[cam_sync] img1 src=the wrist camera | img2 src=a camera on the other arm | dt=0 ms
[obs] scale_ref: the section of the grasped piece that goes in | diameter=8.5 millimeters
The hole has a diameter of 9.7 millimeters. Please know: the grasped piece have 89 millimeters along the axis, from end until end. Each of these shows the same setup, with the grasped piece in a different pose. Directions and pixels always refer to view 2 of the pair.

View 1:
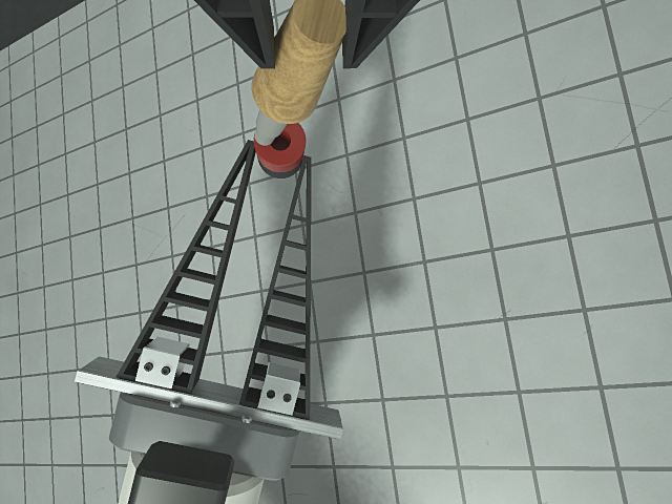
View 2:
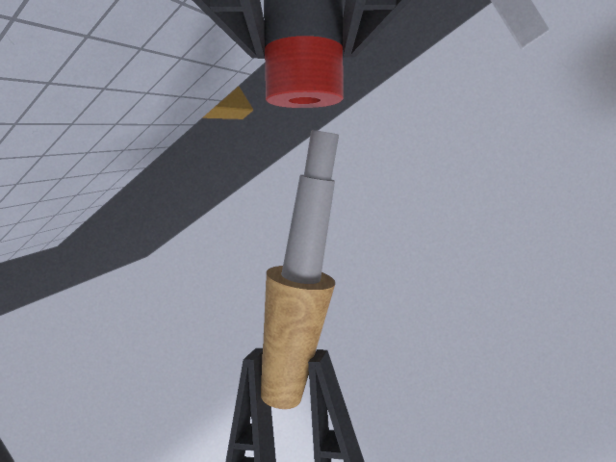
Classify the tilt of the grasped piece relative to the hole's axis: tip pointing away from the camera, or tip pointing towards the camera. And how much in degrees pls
6 degrees towards

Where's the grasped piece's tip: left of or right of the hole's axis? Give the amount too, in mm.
6 mm right

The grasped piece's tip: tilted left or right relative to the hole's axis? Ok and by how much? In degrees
10 degrees right

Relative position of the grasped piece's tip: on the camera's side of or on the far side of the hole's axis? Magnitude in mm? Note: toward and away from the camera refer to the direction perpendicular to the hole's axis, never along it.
3 mm to the camera's side

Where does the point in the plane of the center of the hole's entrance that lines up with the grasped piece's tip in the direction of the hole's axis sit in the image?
(324, 98)

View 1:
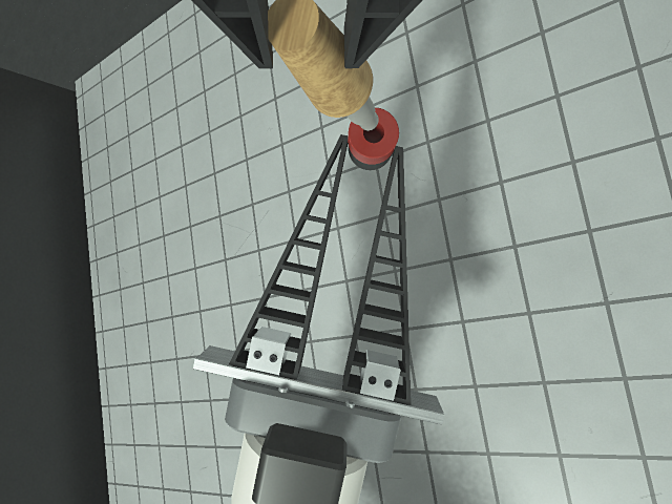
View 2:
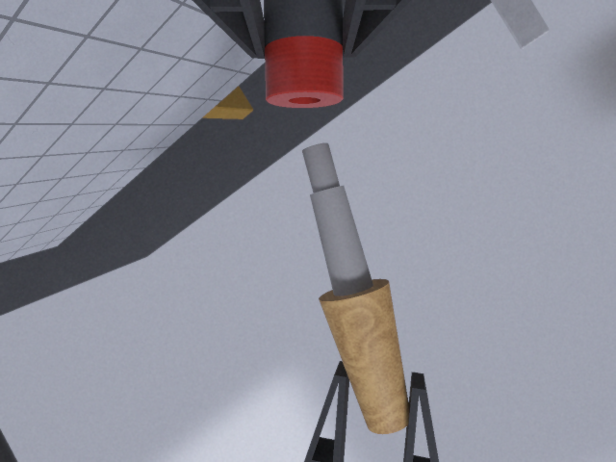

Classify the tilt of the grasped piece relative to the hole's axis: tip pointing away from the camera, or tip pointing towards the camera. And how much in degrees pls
4 degrees away

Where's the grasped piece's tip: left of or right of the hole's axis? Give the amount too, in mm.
3 mm right

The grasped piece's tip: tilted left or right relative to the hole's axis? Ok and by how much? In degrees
14 degrees left

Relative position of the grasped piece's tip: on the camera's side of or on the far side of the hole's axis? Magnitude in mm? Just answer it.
1 mm to the far side

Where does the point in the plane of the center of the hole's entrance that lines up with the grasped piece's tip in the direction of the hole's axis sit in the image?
(314, 101)

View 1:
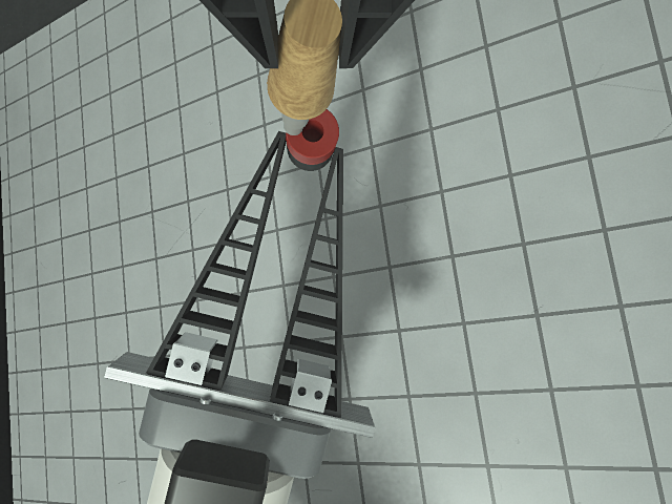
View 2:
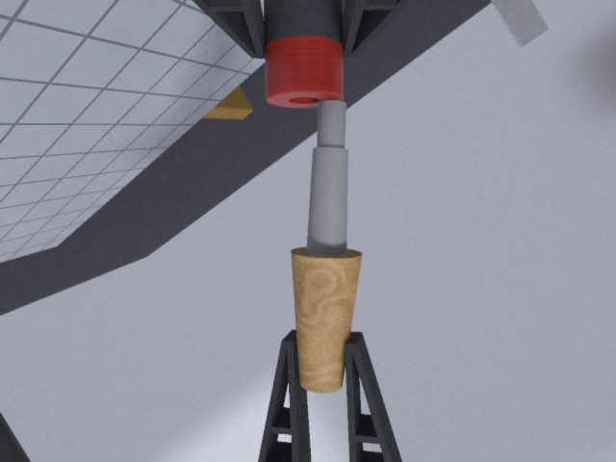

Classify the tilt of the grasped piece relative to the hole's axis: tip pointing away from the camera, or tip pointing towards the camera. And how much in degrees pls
1 degree towards

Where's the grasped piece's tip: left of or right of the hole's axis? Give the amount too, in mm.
8 mm right

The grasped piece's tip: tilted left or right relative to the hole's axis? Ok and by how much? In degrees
3 degrees right

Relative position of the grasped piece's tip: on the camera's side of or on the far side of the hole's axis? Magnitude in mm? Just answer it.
0 mm

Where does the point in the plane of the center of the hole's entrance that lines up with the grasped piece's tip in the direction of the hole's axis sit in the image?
(332, 100)

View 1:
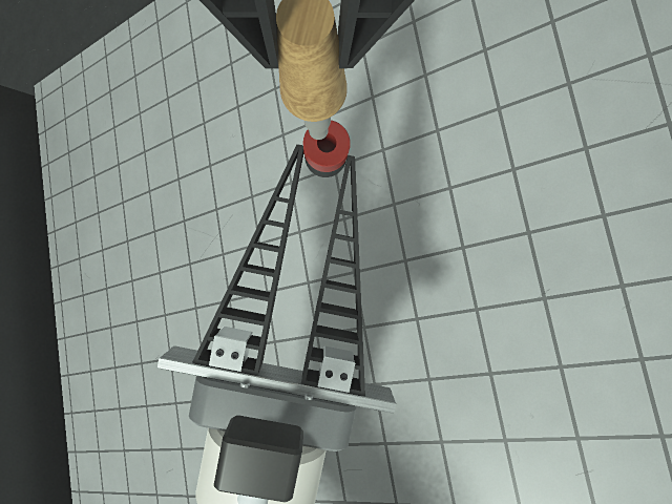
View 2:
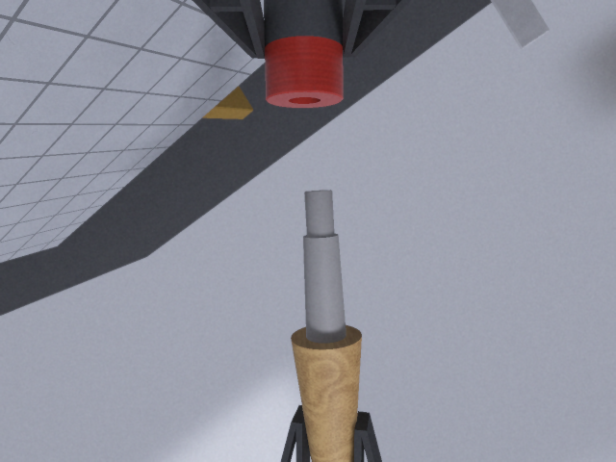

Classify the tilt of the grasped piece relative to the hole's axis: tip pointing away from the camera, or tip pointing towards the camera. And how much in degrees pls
1 degree towards

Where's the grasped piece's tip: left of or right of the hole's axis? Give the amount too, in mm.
4 mm right

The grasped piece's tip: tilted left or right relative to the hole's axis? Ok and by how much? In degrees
3 degrees left

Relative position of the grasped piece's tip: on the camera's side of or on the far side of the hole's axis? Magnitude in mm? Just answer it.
2 mm to the camera's side

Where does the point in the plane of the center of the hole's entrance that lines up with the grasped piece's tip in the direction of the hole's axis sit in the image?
(317, 98)

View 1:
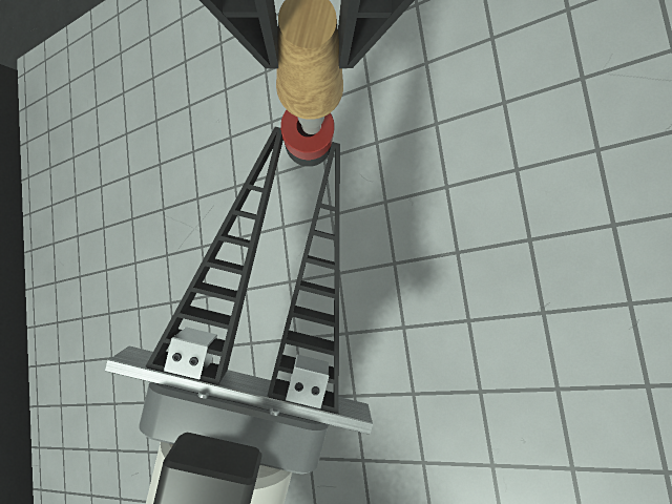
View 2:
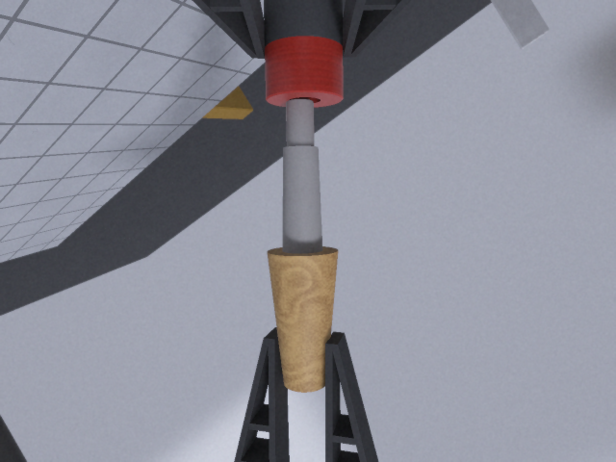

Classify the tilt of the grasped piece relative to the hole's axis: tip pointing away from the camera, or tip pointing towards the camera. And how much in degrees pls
0 degrees

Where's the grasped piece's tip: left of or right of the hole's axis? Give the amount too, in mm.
1 mm left

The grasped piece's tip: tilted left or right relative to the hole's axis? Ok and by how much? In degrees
0 degrees

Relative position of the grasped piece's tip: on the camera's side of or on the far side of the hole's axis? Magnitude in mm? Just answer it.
1 mm to the far side

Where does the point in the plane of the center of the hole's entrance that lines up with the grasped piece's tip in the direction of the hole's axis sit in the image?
(299, 101)

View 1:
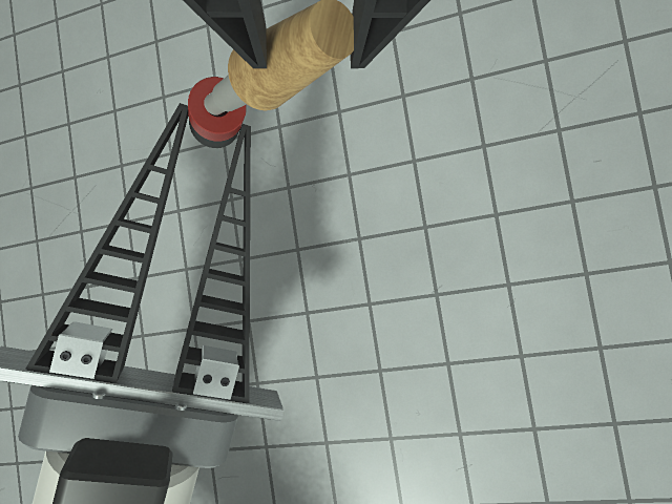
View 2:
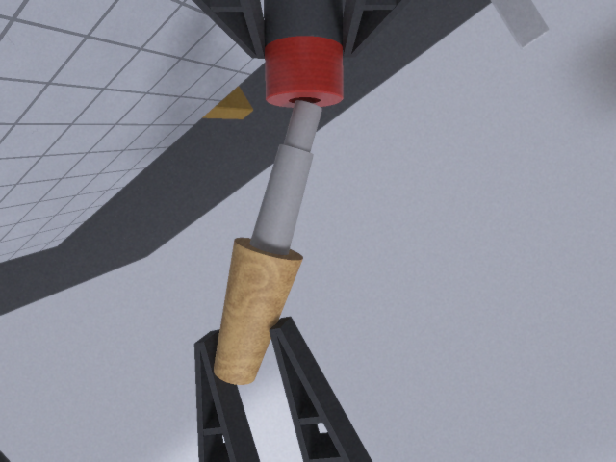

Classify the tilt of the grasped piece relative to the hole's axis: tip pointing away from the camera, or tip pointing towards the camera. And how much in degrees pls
2 degrees towards

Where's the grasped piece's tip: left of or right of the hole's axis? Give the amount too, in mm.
1 mm right

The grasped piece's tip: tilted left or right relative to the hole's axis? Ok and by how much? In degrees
17 degrees right

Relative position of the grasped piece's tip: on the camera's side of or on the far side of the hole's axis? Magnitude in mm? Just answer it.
1 mm to the camera's side

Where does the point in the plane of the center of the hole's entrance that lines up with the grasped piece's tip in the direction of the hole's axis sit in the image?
(308, 100)
